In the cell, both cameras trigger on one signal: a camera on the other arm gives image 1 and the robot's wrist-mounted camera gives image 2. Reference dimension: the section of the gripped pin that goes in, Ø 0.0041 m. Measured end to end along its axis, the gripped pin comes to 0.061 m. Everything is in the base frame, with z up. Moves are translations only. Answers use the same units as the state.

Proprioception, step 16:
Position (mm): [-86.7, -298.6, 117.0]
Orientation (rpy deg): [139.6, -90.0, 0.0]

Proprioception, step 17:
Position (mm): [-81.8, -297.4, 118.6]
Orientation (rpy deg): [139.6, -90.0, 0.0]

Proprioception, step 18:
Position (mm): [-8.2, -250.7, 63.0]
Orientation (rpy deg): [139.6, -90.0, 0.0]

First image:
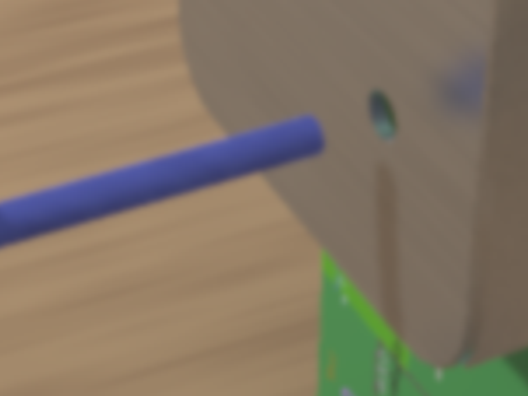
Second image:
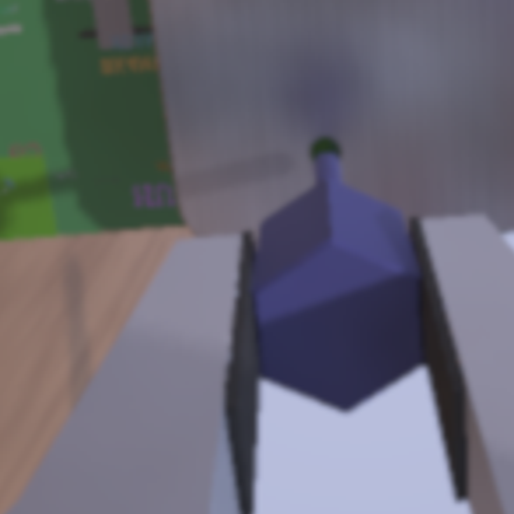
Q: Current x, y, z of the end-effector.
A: [-8.2, -250.7, 63.0]

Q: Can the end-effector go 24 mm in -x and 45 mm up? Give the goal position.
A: [-32.2, -250.7, 108.0]

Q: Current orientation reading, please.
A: [139.6, -90.0, 0.0]
